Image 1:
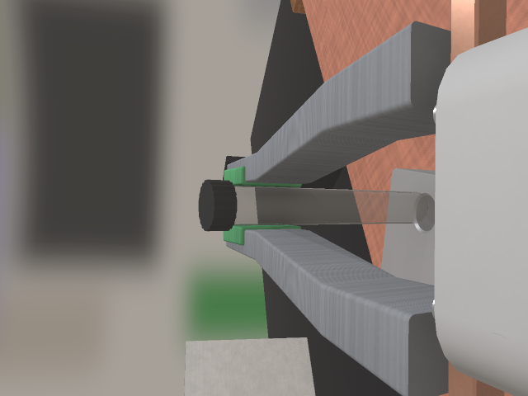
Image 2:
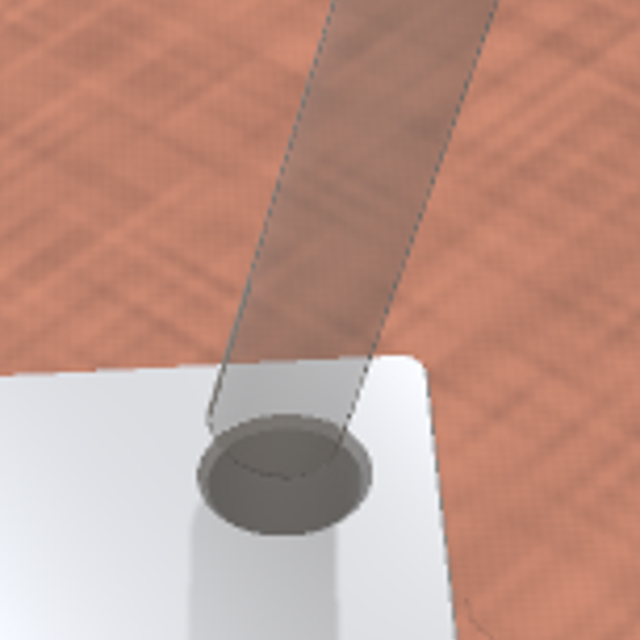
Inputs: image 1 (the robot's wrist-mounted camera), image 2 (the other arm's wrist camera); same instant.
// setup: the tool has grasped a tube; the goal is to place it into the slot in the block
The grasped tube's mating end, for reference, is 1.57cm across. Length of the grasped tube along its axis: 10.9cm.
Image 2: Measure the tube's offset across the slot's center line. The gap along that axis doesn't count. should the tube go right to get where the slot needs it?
yes
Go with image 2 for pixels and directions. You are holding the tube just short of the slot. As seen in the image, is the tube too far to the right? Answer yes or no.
No
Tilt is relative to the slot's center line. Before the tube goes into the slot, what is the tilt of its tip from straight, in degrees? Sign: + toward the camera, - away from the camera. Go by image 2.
+2°
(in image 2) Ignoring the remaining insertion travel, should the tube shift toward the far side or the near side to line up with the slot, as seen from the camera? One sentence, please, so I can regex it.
It should shift toward the near side.
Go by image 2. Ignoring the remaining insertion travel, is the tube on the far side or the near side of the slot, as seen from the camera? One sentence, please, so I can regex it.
It is on the far side.
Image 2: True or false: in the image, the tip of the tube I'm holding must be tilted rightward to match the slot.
True
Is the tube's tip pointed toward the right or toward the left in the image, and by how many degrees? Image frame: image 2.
Toward the left, 15°
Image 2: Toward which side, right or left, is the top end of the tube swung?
right
